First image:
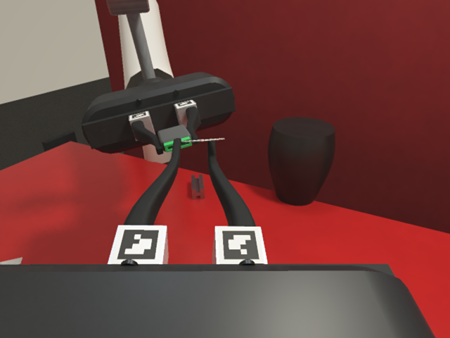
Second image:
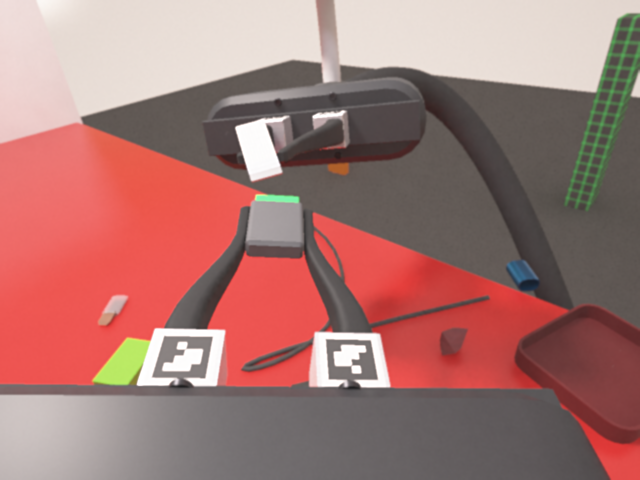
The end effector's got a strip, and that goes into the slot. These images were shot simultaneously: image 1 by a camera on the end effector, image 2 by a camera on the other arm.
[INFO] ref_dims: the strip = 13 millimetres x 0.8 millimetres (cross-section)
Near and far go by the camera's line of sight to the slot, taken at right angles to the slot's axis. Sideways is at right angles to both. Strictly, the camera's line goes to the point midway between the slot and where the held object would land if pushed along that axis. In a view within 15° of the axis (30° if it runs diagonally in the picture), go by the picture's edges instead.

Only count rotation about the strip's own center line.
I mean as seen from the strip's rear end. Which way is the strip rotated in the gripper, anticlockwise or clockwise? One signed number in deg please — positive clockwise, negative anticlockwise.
-8
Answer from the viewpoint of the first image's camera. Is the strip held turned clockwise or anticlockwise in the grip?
anticlockwise
